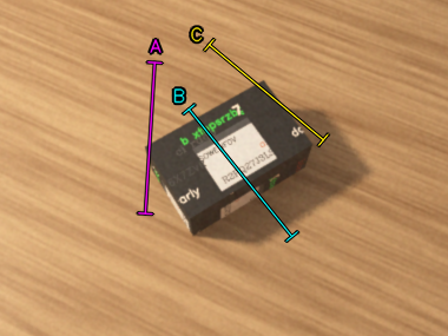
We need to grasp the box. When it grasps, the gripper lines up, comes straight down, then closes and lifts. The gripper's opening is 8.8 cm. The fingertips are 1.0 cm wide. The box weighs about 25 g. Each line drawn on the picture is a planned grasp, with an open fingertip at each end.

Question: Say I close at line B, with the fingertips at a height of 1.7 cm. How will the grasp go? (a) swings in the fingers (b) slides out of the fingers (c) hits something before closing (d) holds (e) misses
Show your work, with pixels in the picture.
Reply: Open fingertips: (188, 109) and (291, 236)
Way in: clear.
The fingers overlap it by 1.5 cm from their tips.
Width at the pads: 4.3 cm
Once gripped, the pads press on it head-on.
Weight: about 25 g
Center of mass: (228, 157), 0.1 cm horizontally from the middle of where it's gripped
The pads can hold that.
Answer: d
